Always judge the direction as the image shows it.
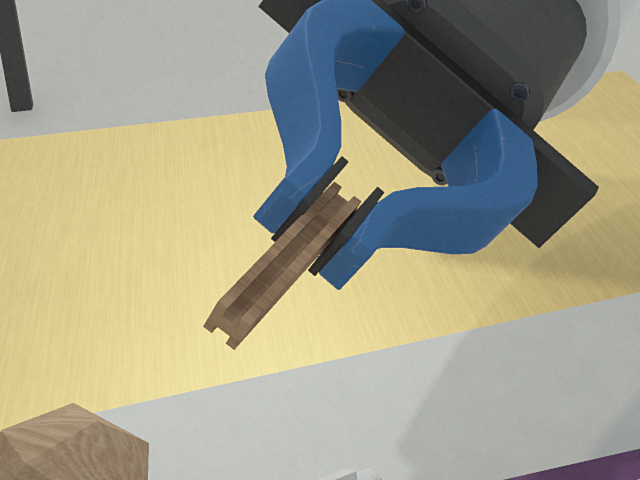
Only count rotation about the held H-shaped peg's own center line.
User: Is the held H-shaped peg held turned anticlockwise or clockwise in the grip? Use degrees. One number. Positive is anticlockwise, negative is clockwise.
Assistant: 7
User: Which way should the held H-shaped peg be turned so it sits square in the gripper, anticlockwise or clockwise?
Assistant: Clockwise
